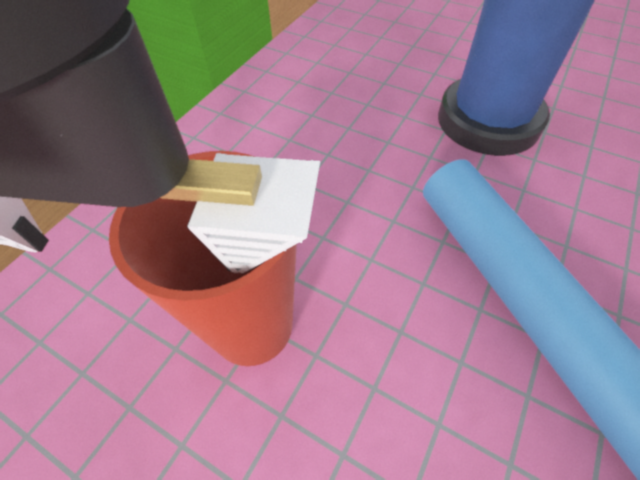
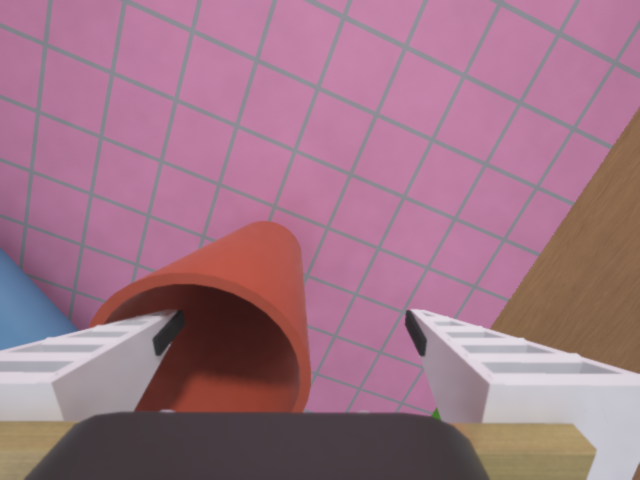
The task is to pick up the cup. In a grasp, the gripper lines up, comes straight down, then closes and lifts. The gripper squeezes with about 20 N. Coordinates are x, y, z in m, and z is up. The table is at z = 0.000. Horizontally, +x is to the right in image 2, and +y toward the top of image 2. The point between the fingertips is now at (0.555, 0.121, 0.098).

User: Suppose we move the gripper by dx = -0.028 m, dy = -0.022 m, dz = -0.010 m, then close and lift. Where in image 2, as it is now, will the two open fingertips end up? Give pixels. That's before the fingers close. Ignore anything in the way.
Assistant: (136, 348) and (325, 349)

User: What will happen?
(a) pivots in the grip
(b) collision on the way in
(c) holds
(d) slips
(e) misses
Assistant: c
